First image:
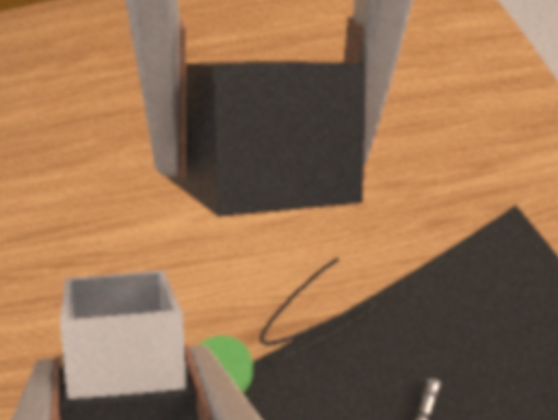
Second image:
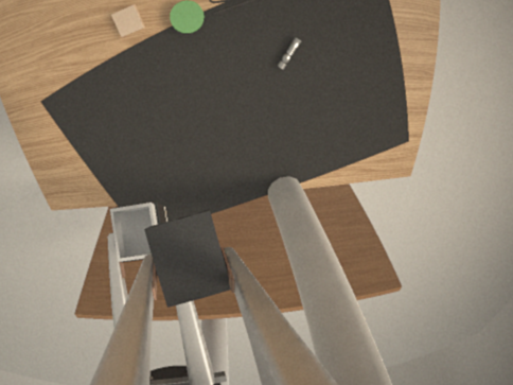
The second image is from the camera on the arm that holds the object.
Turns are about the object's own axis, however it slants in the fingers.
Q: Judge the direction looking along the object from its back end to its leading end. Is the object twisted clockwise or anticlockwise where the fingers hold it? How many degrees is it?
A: 11 degrees anticlockwise
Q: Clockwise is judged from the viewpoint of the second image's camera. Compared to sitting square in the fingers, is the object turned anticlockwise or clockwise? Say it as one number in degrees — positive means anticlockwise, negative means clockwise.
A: 11
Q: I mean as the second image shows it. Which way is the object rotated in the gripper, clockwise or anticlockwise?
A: Anticlockwise
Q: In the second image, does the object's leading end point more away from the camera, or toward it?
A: Away
